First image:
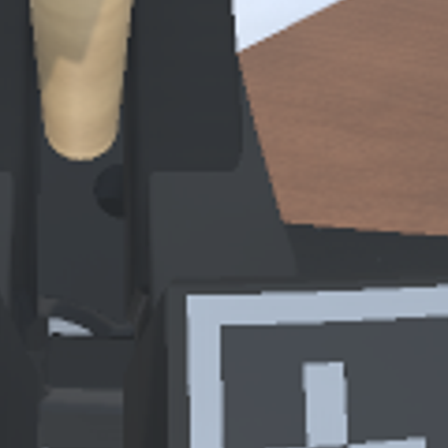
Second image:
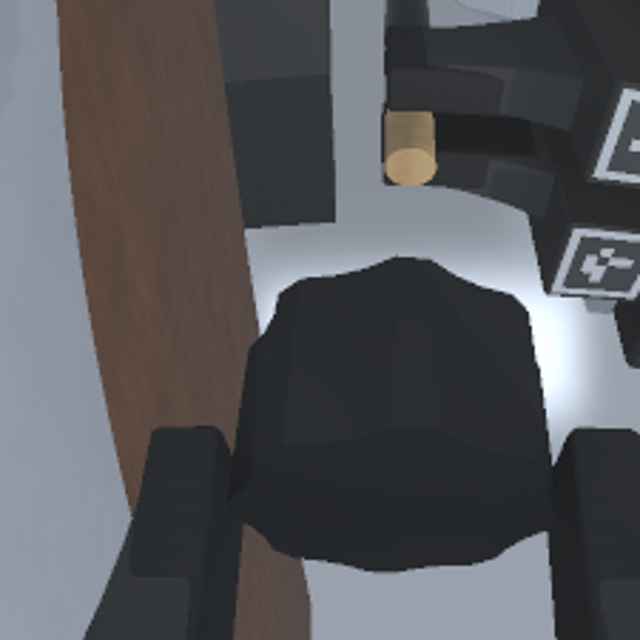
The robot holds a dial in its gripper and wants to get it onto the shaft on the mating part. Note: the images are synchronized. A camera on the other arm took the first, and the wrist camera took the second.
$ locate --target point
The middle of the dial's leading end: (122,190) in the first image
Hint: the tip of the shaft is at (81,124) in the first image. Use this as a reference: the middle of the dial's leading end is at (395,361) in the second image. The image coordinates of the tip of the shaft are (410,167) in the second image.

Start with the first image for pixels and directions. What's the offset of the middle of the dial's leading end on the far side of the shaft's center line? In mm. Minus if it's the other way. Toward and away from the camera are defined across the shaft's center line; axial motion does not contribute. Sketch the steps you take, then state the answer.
The first image: leading end at (122,190), shaft at (81,124)
The second image: leading end at (395,361), shaft at (410,167)
Let g be the gap along the axis, d the offset away from the first image's camera, and s the offset to the right in the first image
s ≈ 5.2 mm
In the first image it looks 8.6 mm out along the axis: 0.34 g - 0.94 d + 0.08 s = 8.6
In the second image it looks 22.9 mm out along the axis: 0.63 g + 0.01 d + 0.78 s = 22.9
Solving: g = 29.9 mm, d = 2.1 mm
Answer: 2.1
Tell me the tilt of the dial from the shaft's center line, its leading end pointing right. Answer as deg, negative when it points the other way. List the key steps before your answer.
Leading end at (122,190)
20 mm back along its center line: (108,225)
If it were straight, that would be at (116,226)
The difference has a component of 7.8 px left
At about 6.57 px/mm, that's 7.8 / 6.57 = 1.2 mm
Its tail end leans asin(1.2 / 20) = 3° that way, so its leading end points right
Answer: 3
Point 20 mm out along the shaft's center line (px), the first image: (81,182)
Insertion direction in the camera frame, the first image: [0.00, -0.35, -0.94]
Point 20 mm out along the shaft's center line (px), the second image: (412,270)
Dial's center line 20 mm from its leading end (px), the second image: (394,513)
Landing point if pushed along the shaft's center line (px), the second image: (395,195)
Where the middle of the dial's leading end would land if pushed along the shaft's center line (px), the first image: (136,107)
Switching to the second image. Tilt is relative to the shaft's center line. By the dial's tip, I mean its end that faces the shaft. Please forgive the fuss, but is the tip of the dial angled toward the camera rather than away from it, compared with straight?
No
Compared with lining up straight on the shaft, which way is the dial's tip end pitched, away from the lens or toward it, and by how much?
Away from the lens, 3°
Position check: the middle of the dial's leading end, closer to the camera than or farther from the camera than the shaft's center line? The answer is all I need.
Farther
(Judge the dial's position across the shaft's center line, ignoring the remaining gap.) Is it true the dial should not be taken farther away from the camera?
Yes
